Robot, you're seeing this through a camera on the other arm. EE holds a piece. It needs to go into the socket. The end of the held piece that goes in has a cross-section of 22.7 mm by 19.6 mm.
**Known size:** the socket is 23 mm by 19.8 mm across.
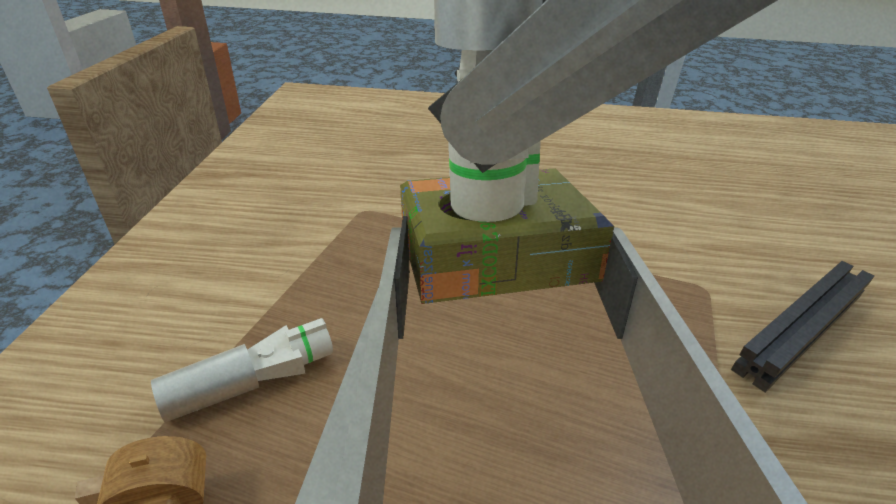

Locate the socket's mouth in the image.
(475, 203)
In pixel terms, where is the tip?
(487, 205)
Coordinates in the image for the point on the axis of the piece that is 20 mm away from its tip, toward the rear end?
(487, 132)
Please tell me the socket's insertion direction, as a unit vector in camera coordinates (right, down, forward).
[0.01, 0.86, 0.52]
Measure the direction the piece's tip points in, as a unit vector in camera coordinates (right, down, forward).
[0.04, 0.85, 0.53]
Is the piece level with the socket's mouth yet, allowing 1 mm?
Yes
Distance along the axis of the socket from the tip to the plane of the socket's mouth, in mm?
1 mm
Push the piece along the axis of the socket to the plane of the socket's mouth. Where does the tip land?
(487, 206)
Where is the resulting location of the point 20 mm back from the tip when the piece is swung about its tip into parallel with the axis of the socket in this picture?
(490, 132)
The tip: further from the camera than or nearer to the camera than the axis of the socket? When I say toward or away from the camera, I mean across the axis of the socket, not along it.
Nearer
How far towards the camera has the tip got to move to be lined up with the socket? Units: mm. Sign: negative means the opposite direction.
-2
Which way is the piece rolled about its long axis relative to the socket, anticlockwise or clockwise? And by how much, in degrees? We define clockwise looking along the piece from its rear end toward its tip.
3.2° clockwise
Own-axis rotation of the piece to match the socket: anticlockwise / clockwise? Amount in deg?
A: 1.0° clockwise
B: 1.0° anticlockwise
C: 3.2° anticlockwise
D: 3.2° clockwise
C
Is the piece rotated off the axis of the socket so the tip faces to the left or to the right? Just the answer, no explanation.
Right
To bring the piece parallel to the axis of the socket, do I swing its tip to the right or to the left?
Left
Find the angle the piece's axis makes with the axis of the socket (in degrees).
2.3
